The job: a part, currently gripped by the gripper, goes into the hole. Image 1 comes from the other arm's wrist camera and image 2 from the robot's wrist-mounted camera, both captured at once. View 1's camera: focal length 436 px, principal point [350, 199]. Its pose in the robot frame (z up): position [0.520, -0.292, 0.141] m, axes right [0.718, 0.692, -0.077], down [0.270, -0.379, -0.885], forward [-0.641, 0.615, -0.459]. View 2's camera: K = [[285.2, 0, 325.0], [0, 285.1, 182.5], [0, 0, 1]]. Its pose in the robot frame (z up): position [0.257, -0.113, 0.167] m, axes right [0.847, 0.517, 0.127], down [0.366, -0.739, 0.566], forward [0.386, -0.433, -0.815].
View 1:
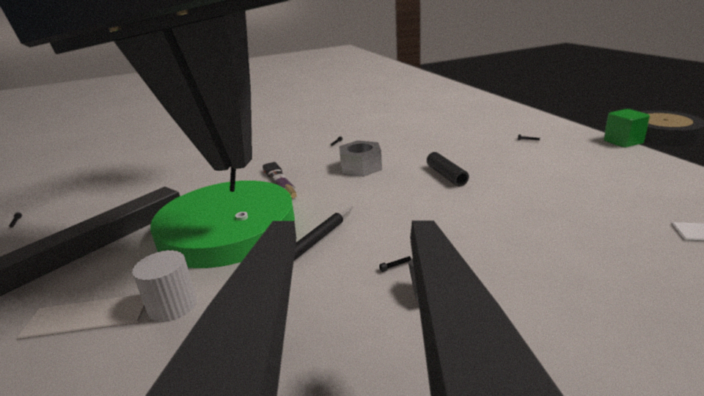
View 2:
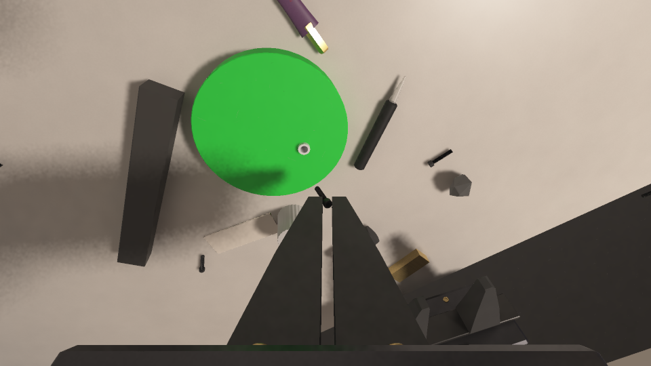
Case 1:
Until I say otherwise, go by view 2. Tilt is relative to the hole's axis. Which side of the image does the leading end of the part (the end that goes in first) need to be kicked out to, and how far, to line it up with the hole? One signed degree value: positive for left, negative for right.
-13.4°

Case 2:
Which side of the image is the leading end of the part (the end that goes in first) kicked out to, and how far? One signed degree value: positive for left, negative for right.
13.4°

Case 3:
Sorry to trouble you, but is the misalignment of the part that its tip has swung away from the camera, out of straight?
Yes

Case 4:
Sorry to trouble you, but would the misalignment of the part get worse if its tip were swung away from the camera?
Yes

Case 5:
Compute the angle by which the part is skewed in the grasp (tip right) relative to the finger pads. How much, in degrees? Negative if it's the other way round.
-20.3

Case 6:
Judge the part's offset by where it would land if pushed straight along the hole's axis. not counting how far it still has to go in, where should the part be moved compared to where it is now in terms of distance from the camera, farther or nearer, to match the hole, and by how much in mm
nearer, 13.2 mm

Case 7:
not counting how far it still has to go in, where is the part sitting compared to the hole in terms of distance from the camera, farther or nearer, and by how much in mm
farther, 13.2 mm
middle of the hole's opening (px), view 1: [241, 214]
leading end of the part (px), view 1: [232, 190]
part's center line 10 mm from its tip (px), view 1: [233, 174]
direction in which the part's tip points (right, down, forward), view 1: [-0.16, 0.90, 0.41]
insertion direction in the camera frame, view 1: [0.08, 0.88, 0.46]
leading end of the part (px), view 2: [317, 188]
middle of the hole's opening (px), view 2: [304, 149]
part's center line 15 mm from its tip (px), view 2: [326, 202]
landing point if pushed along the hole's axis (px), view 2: [313, 167]
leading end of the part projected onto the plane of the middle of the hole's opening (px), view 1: [240, 225]
